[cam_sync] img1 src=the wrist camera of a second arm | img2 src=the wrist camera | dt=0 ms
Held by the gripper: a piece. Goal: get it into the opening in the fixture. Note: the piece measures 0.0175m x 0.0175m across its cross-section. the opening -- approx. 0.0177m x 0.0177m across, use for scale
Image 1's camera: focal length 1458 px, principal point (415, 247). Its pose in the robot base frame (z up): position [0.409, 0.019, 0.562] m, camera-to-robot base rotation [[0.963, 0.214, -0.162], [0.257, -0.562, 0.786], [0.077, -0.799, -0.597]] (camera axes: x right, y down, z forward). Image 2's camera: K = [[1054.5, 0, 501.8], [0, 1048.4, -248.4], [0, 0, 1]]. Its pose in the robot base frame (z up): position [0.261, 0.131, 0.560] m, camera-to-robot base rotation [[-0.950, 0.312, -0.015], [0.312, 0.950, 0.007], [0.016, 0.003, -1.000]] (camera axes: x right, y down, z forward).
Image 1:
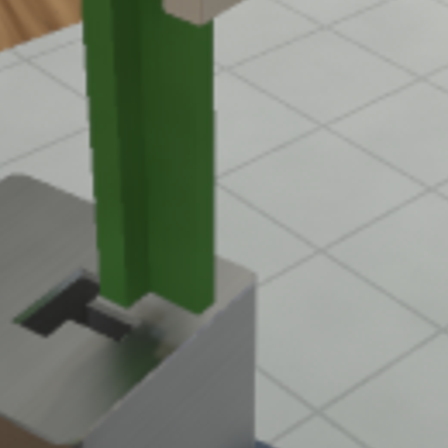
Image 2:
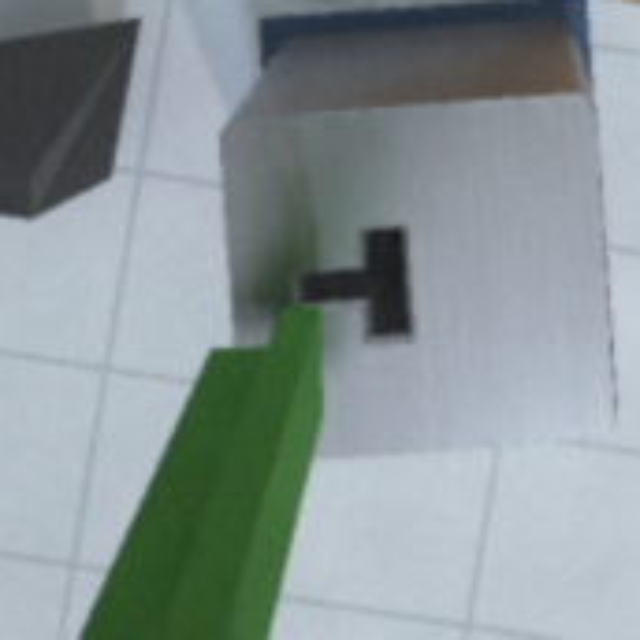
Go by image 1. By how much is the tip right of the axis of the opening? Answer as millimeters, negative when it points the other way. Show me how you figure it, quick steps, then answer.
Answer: Tip at (169, 290), opening at (87, 312)
Gap along the axis ≈ 6.2 mm
Pushed straight in, it lands at (170, 316)
Its miss has a component of 82.3 px right
Scale that way ≈ 5.51 px/mm
Offset = 82.3 / 5.51 = 14.9 mm
Answer: 14.9
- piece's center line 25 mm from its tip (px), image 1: (165, 177)
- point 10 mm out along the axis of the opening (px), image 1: (84, 269)
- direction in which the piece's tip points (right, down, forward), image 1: [-0.08, 0.80, 0.60]
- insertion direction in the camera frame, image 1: [-0.08, 0.80, 0.60]
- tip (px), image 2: (266, 361)
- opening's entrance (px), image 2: (351, 288)
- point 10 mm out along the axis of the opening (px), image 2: (343, 321)
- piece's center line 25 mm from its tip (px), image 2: (228, 469)
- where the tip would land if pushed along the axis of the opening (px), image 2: (274, 339)
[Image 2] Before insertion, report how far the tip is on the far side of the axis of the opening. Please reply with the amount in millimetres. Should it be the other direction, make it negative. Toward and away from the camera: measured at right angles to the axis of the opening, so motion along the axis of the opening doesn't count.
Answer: 11.7
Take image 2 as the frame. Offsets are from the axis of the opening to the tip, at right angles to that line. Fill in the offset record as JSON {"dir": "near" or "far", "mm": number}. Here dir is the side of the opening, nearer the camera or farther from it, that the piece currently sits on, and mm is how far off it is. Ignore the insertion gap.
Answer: {"dir": "far", "mm": 11.7}
